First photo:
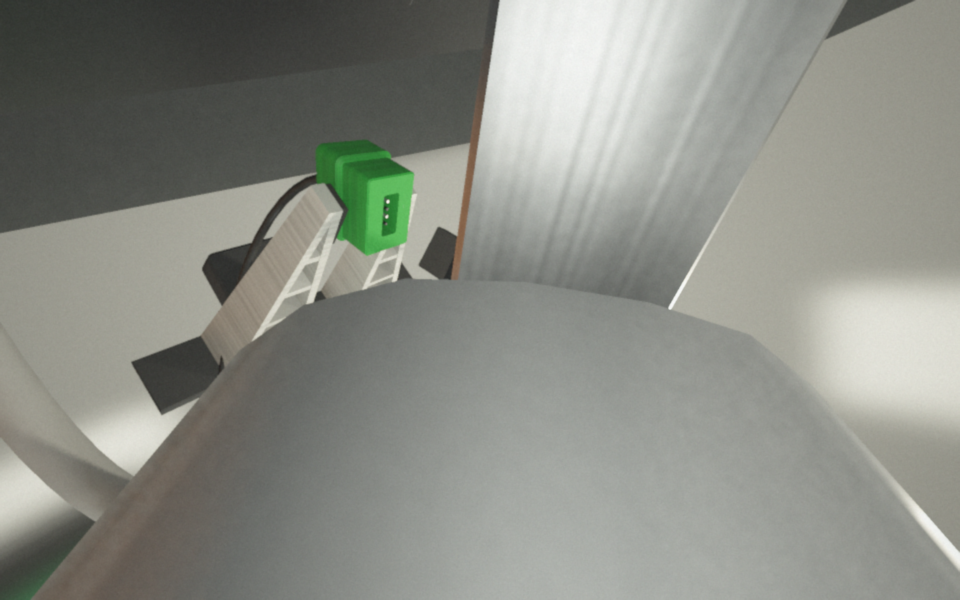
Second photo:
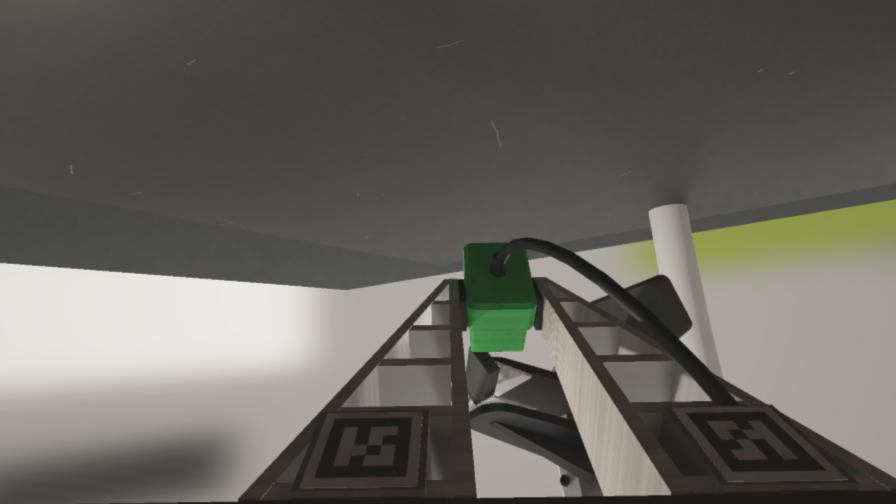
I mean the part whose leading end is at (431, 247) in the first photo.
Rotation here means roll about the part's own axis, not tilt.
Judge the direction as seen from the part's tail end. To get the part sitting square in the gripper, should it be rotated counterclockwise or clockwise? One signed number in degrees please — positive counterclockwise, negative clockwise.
30
